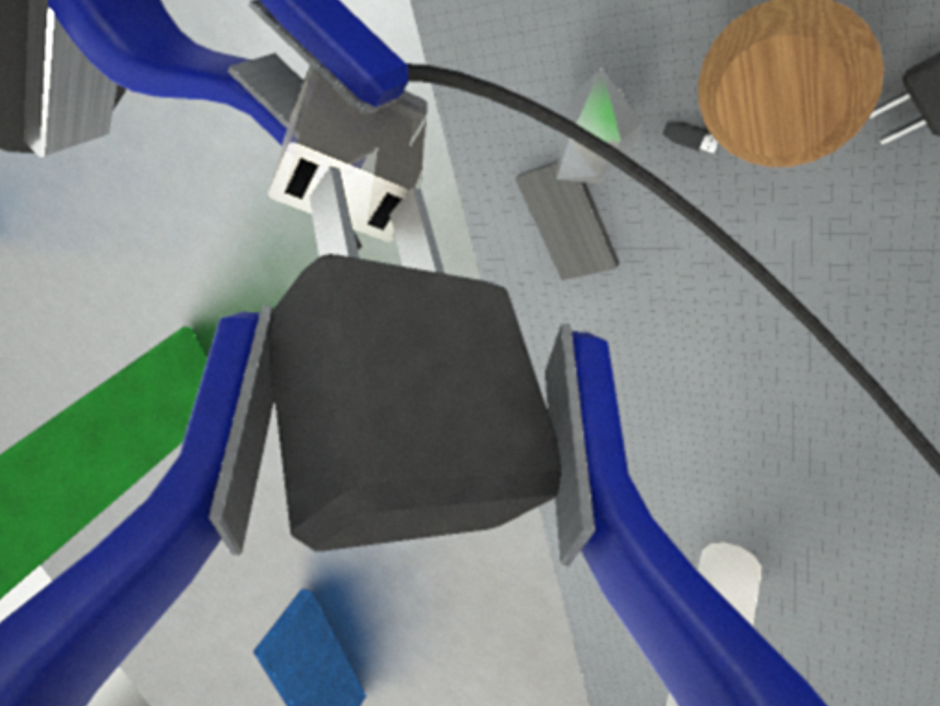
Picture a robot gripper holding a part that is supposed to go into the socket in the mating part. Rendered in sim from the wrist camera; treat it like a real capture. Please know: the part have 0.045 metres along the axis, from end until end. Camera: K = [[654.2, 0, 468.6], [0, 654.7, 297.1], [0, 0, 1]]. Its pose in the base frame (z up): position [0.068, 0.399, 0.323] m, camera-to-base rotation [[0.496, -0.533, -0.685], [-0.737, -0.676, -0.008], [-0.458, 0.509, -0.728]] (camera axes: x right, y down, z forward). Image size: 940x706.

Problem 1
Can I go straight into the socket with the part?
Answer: No. Tilt the part's rear end 16.8° to the left and 4.3° nearer to the camera, pivoting on its tip. Turn it 6.2° anticlockwise, as seen from its rear end. Move the part 2.8 mm to the left and 4.0 mm further from the camera. Then slide it straight in.
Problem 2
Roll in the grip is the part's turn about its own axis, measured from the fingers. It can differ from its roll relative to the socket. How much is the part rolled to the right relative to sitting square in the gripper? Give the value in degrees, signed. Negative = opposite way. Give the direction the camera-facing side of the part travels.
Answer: 30.9
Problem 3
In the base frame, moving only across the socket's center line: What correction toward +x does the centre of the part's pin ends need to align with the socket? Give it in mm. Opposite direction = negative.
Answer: -4.6
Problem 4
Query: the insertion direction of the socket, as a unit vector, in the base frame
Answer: [0.00, 0.52, -0.86]
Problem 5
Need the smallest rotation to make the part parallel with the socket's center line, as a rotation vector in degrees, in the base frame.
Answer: [-17, 0, 0]
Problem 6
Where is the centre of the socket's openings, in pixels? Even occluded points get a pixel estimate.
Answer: [344, 196]
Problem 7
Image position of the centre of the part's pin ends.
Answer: [366, 190]
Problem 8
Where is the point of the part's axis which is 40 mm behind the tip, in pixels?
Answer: [430, 472]
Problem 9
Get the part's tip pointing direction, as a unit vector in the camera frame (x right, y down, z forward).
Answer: [-0.25, -0.84, 0.48]
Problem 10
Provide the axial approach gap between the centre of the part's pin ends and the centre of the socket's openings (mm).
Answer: 2.2 mm
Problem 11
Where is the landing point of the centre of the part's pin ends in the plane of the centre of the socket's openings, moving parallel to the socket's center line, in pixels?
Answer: [367, 179]
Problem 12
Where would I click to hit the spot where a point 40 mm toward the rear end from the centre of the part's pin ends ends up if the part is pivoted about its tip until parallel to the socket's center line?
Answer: [322, 465]
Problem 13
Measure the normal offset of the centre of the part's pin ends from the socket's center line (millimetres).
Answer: 4.9 mm
